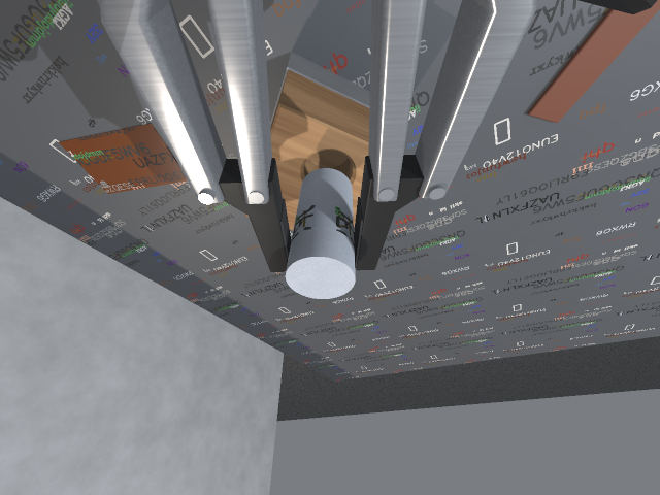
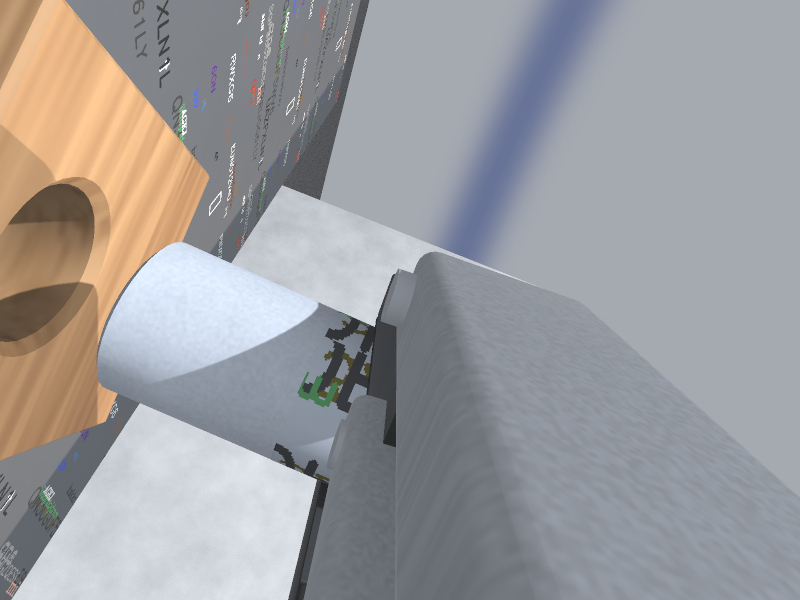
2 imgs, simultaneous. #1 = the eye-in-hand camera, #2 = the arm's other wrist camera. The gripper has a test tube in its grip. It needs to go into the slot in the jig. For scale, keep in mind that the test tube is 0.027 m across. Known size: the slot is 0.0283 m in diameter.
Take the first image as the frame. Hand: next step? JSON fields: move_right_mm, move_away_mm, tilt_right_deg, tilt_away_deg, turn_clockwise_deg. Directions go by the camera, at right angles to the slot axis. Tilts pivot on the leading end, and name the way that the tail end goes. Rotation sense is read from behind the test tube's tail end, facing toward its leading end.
{"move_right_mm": 0.9, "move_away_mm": 2.1, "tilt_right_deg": 2, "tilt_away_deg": 3, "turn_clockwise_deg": 0}
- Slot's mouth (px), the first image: (328, 173)
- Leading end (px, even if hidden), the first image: (326, 189)
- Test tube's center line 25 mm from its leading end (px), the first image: (324, 220)
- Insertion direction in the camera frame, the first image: [0.02, -0.76, 0.64]
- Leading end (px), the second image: (145, 312)
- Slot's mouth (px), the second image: (54, 267)
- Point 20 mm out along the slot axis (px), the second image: (168, 309)
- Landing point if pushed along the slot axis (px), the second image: (44, 275)
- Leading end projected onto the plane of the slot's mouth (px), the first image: (326, 170)
